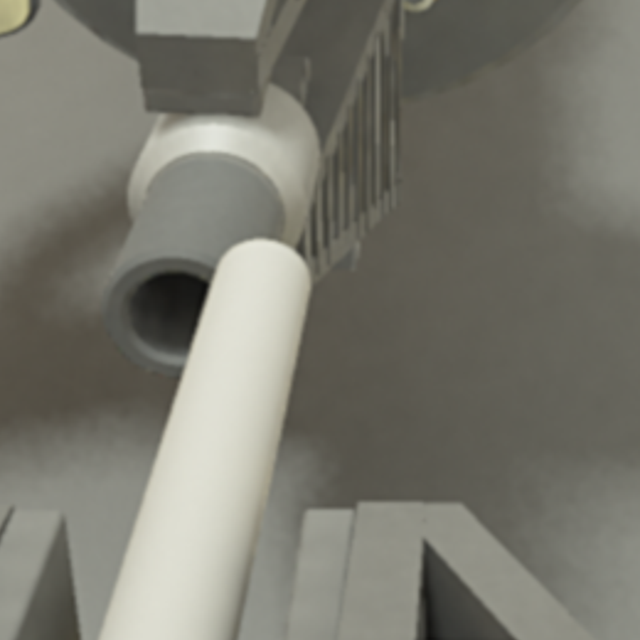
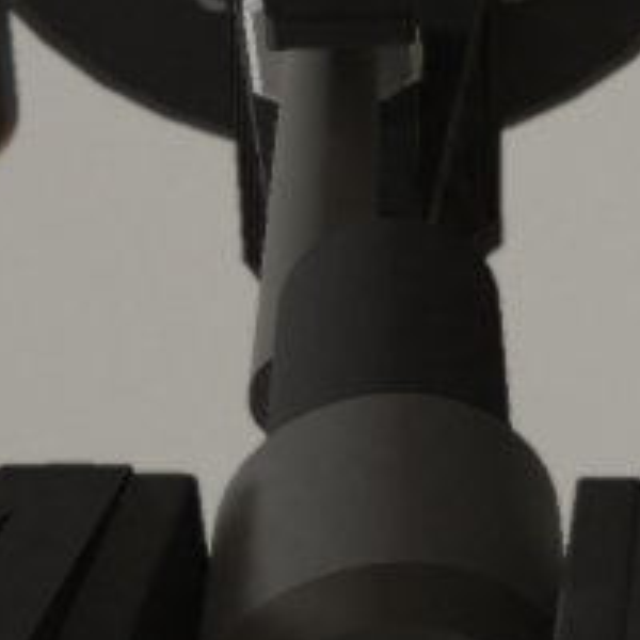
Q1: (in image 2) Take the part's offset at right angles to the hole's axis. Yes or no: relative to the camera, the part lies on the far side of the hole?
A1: Yes

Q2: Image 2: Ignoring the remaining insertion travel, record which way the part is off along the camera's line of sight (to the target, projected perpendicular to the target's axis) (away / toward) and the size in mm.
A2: Away, 6 mm

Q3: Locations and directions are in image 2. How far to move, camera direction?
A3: 6 mm toward the camera.

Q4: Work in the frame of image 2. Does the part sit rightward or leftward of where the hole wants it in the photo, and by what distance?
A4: Leftward, 3 mm

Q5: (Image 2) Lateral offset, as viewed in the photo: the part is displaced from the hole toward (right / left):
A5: Left
